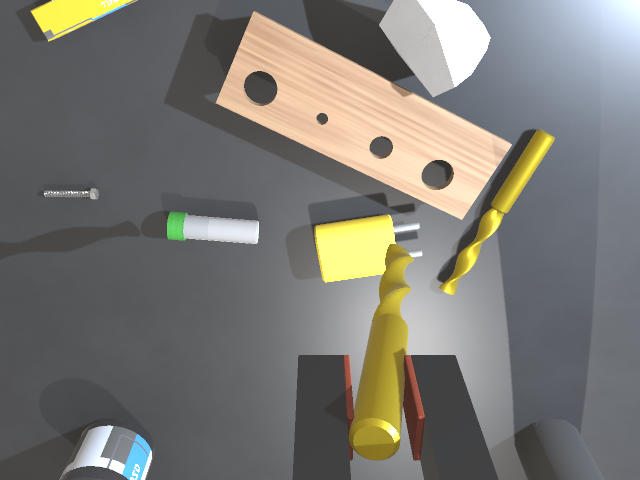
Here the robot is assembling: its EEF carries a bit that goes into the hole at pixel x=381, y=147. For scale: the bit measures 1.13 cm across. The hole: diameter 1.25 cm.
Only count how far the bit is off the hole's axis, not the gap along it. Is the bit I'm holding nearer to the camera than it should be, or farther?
It's farther than it should be.

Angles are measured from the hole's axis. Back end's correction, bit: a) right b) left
a

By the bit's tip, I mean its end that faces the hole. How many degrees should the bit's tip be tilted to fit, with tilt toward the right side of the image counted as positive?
-8.0°

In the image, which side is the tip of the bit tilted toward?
Right

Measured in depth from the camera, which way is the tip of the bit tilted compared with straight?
Away from the camera

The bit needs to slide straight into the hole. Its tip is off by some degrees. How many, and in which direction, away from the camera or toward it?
9.6 degrees, away from the camera.

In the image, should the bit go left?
No

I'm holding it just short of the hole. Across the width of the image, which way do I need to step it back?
To the right.

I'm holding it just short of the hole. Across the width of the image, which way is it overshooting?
To the left.
